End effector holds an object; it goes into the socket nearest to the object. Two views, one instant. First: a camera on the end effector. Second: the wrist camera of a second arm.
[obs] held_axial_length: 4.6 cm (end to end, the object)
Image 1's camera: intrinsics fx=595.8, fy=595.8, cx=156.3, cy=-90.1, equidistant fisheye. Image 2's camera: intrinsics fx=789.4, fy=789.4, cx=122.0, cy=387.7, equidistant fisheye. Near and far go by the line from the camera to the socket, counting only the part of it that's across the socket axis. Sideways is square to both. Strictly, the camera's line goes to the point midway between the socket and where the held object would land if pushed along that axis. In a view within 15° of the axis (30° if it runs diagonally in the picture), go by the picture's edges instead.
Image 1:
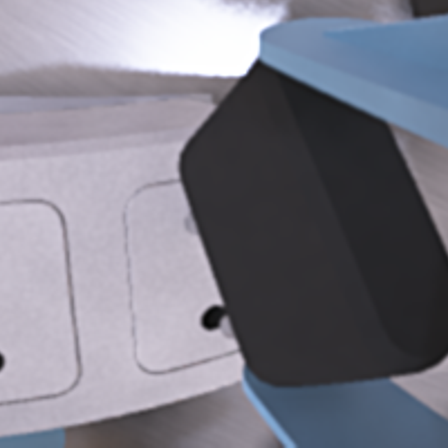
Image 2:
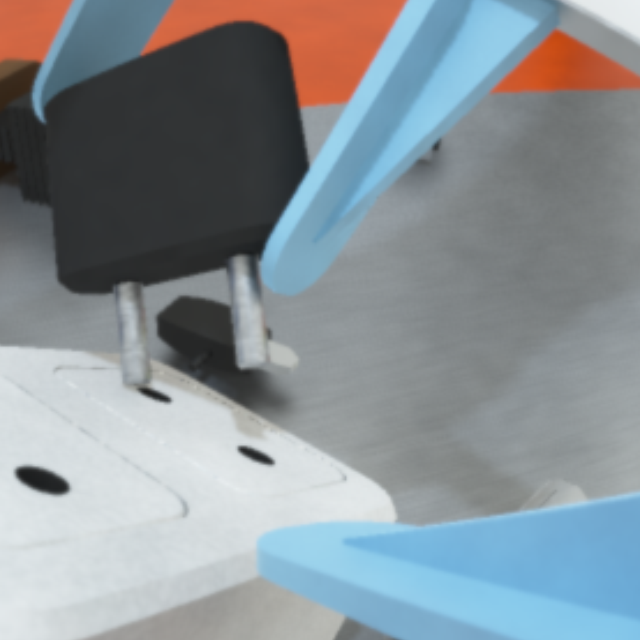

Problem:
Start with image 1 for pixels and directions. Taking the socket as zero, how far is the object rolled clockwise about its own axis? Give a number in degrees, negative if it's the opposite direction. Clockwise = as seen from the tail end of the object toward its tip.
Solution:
-3

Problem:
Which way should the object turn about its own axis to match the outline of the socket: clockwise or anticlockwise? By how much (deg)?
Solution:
Clockwise, 3°

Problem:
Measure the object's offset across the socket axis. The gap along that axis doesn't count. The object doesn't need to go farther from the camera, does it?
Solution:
Yes, it does.

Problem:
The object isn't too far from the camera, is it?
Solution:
No, it isn't.

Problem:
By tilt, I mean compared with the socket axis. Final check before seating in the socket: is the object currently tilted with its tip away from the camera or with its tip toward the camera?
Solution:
It is tilted with its tip 25° away from the camera.

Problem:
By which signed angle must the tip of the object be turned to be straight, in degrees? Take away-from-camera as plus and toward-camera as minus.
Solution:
-25°

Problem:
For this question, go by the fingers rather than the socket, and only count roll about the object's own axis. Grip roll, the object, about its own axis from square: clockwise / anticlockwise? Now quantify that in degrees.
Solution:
0°
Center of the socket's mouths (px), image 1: (212, 273)
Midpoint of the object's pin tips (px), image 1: (213, 275)
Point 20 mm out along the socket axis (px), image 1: (274, 315)
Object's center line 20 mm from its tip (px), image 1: (265, 249)
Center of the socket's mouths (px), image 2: (203, 423)
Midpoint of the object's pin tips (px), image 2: (193, 376)
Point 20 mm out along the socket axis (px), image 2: (255, 291)
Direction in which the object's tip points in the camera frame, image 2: [0.10, 0.99, -0.07]
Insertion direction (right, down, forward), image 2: [-0.33, 0.91, 0.26]
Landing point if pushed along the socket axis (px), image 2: (177, 415)
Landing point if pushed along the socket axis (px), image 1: (197, 263)
